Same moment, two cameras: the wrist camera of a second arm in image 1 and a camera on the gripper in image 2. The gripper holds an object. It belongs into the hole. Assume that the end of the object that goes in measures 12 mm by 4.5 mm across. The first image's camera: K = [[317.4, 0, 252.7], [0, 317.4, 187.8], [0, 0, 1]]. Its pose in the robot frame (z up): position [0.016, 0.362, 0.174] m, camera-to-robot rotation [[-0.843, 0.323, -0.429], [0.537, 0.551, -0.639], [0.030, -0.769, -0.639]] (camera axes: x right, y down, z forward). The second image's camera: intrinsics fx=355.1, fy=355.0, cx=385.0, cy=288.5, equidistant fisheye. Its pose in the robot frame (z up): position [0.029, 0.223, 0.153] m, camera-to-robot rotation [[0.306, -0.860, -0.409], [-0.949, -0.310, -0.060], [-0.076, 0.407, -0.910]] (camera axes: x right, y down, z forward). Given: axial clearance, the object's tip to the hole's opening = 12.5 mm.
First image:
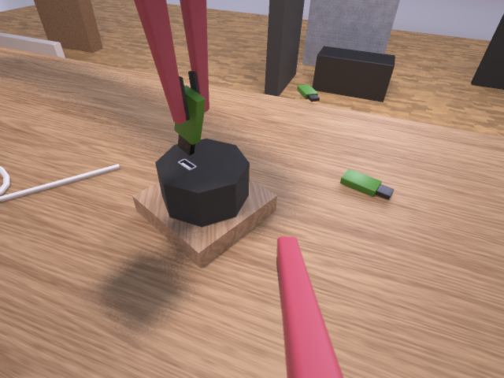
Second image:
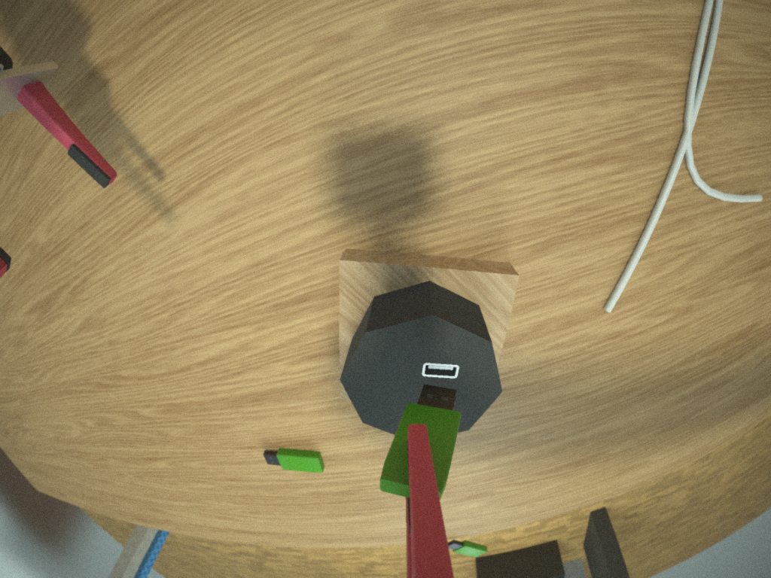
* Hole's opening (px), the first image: (187, 164)
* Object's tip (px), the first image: (185, 149)
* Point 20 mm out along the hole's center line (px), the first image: (184, 139)
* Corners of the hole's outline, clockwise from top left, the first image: (179, 162), (184, 159), (195, 166), (189, 169)
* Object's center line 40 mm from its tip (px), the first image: (191, 98)
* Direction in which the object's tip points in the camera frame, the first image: [-0.23, 0.67, 0.70]
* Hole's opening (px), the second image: (440, 370)
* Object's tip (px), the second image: (439, 391)
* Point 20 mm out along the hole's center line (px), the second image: (443, 405)
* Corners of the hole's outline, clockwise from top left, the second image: (425, 364), (456, 366), (455, 376), (424, 374)
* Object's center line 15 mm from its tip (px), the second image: (431, 420)
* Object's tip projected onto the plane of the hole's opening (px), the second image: (438, 370)
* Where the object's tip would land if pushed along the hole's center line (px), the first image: (187, 165)

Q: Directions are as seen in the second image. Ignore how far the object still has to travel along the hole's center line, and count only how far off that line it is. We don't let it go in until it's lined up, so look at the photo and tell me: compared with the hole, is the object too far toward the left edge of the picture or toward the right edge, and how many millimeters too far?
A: Toward the left edge, 1 mm

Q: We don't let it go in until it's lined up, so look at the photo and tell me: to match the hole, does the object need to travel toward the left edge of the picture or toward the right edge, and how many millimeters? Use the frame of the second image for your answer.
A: Toward the right edge, 1 mm

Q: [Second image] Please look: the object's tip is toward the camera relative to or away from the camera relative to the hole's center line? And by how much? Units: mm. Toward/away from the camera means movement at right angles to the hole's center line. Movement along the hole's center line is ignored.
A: 0 mm

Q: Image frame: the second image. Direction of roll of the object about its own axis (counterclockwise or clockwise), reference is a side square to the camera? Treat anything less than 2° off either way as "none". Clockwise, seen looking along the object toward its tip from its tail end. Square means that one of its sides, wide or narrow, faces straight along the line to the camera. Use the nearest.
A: Counterclockwise

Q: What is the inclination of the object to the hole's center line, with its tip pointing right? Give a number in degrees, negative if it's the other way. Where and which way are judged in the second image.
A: 13.1

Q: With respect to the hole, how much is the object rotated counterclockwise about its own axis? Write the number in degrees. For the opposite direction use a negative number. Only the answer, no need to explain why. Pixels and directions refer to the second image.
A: 3.3

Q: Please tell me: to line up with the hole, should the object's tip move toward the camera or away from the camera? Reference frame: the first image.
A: Away

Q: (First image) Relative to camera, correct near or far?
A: Far
